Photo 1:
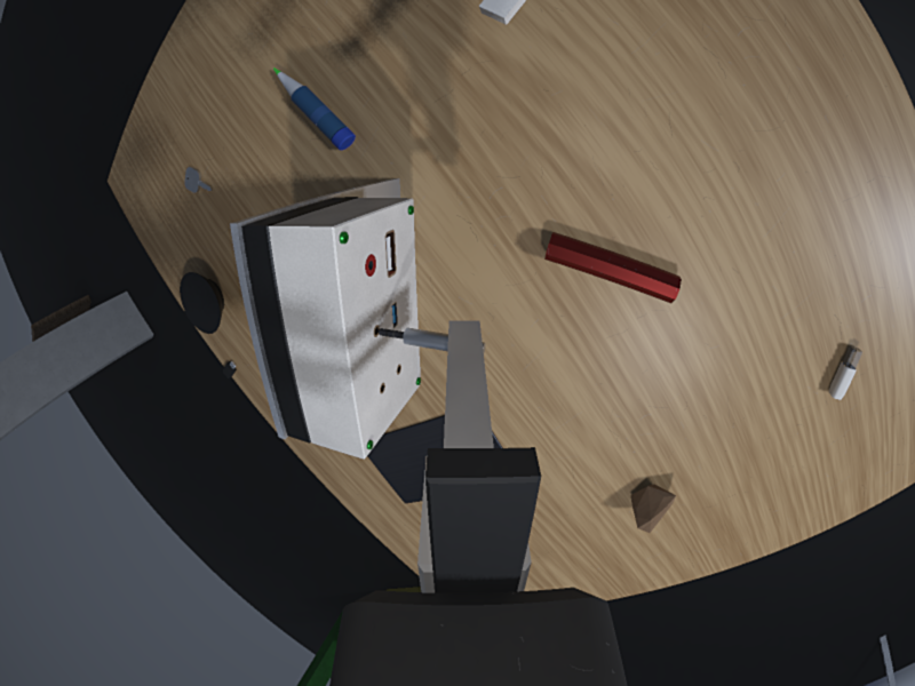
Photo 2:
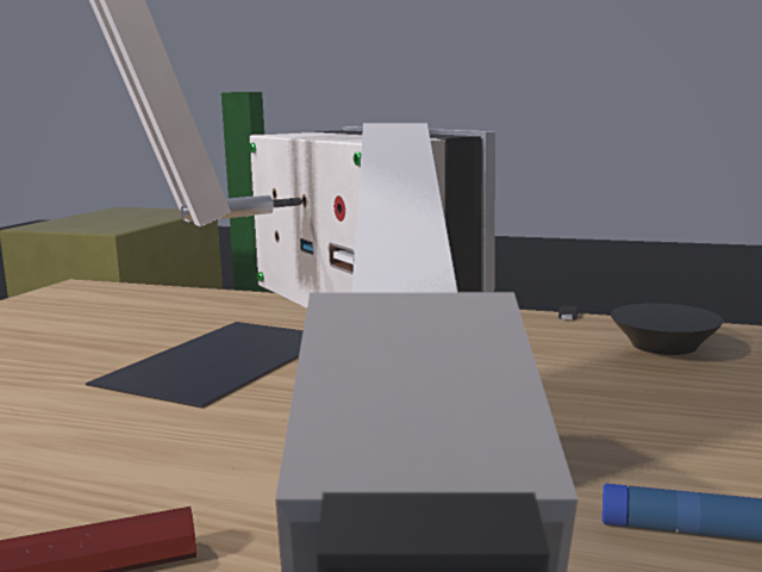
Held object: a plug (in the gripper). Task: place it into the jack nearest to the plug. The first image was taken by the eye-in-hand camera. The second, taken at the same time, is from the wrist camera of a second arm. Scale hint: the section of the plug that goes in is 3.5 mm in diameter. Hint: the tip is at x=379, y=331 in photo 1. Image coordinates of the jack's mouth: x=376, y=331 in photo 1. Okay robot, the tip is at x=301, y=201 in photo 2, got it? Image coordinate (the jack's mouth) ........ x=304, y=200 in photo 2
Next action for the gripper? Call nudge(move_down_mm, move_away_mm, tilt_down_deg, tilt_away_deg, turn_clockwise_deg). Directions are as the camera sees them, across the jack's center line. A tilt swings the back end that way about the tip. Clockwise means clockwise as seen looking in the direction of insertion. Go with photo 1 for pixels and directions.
nudge(0.0, -0.1, 0, 0, 0)
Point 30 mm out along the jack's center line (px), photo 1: x=435, y=340
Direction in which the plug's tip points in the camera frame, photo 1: [-0.95, -0.15, 0.28]
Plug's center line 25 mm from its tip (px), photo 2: x=244, y=206
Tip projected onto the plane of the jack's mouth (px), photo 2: x=304, y=200
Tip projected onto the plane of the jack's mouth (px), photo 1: x=376, y=331
